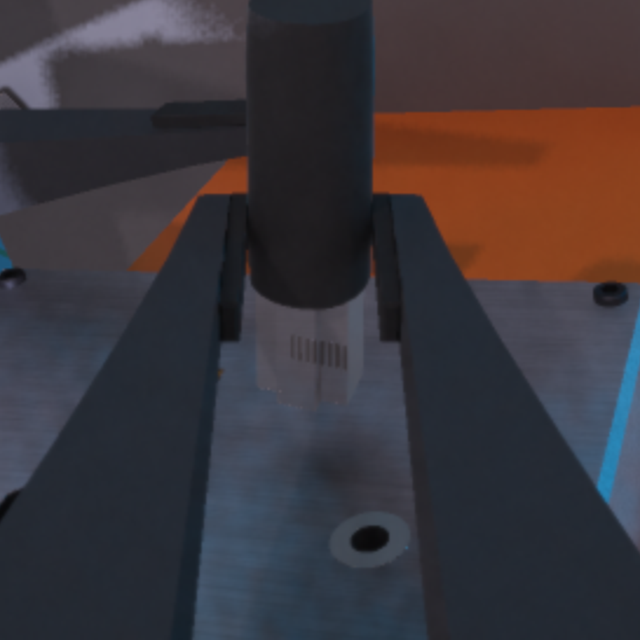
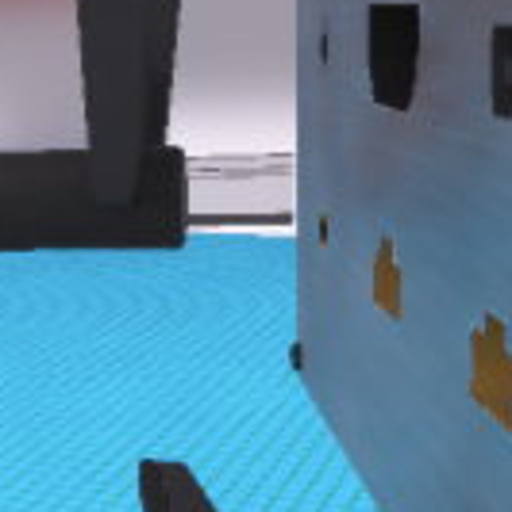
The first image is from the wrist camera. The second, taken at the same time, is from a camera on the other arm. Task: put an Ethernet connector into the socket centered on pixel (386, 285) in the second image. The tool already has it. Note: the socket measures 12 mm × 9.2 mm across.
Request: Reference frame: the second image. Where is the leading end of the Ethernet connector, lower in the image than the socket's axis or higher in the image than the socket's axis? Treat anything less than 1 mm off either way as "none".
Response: higher
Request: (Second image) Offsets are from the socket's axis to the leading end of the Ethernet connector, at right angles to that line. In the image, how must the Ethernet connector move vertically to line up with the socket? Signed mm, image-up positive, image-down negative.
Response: -12.0 mm
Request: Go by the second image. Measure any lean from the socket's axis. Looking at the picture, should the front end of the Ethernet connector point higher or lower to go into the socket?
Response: higher
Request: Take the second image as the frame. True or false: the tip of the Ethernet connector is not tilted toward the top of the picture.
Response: True
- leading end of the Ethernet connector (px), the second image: x=294, y=194
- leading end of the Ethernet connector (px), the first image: x=310, y=382
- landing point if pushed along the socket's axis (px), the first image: x=319, y=426
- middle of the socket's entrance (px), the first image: x=174, y=382
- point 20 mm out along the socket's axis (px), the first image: x=144, y=253
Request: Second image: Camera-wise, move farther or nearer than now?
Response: Nearer
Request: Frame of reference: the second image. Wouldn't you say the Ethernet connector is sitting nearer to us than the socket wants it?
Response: No
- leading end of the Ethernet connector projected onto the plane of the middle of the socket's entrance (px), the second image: x=343, y=192
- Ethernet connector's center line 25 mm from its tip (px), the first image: x=310, y=204
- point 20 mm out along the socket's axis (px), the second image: x=215, y=292
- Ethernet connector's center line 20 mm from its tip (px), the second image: x=147, y=198
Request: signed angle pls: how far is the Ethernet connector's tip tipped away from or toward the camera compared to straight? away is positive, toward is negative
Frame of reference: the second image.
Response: -10°
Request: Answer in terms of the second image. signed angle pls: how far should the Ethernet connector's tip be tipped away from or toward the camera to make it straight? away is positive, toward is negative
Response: +10°
